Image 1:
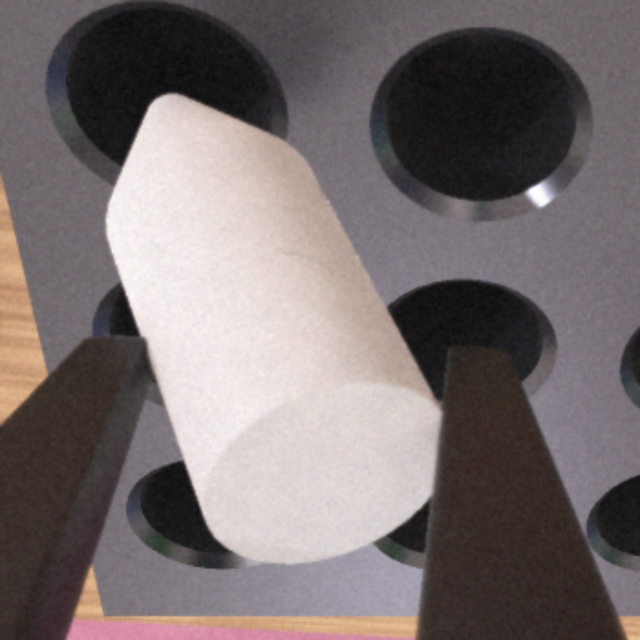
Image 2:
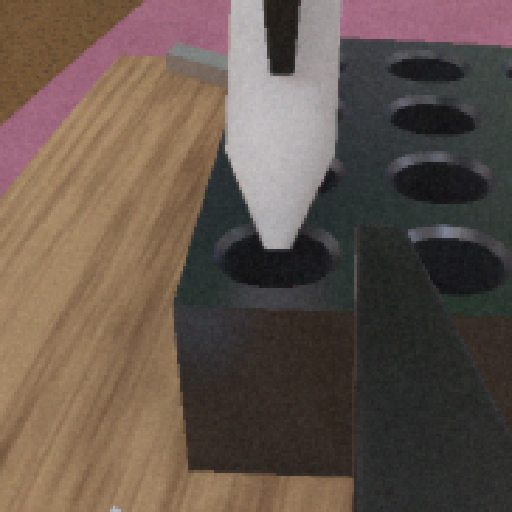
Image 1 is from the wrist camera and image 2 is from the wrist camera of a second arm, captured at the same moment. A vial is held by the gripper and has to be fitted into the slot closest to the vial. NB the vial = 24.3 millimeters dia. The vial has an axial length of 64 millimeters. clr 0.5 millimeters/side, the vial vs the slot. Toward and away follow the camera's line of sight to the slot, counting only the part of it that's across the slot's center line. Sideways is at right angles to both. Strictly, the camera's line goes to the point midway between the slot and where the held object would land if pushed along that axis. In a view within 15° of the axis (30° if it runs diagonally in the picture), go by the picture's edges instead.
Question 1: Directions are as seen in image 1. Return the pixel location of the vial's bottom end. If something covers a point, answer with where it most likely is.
(172, 115)
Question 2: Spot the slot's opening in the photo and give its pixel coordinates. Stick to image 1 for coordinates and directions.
(169, 110)
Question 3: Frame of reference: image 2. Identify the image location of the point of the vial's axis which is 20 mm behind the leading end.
(280, 159)
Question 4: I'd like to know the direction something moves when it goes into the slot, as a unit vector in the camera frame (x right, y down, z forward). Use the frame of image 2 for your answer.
[-0.04, 0.82, 0.57]
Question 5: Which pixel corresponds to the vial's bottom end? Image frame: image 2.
(277, 246)
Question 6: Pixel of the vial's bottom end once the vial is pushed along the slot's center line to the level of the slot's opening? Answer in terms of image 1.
(173, 110)
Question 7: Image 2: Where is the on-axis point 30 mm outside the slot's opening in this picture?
(276, 133)
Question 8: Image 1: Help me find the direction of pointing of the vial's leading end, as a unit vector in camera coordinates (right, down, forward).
[-0.43, -0.69, 0.58]
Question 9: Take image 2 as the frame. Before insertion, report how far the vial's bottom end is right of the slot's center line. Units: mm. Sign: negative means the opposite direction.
0.1
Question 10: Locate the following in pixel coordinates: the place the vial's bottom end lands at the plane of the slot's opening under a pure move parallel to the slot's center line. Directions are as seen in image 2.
(277, 251)
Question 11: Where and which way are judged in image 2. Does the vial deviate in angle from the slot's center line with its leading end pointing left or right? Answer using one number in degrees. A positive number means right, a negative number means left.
-2
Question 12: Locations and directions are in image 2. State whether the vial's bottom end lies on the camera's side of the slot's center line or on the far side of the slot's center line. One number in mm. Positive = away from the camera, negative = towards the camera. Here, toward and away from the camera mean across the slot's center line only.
0.4
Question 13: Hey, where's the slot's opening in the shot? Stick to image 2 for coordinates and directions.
(277, 252)
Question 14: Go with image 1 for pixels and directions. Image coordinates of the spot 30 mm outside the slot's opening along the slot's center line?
(133, 257)
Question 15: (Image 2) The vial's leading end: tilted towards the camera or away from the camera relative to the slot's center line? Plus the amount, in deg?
20 degrees towards
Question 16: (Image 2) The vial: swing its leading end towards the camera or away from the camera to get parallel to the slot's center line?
Away
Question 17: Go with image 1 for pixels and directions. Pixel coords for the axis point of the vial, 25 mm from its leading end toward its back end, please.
(224, 234)
